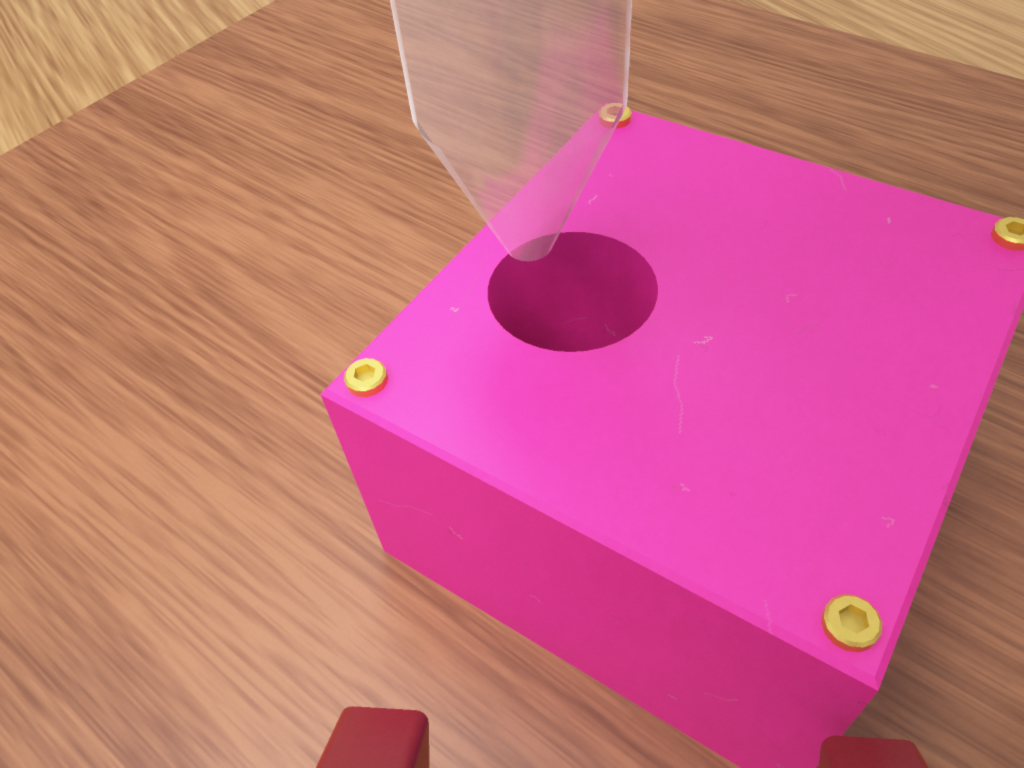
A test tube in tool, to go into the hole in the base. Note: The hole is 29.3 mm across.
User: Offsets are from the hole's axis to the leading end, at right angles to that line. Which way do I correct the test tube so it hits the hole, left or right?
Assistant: right
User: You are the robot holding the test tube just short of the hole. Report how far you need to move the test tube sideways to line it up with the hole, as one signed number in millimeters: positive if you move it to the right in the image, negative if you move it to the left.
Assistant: +6.7 mm
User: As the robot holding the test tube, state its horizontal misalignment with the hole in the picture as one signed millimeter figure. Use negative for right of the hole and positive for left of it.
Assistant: +6.7 mm
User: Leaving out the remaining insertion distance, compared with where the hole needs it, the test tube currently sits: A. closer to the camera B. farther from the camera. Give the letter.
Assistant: A
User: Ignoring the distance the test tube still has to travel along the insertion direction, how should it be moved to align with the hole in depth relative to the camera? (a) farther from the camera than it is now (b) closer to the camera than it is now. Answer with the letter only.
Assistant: a
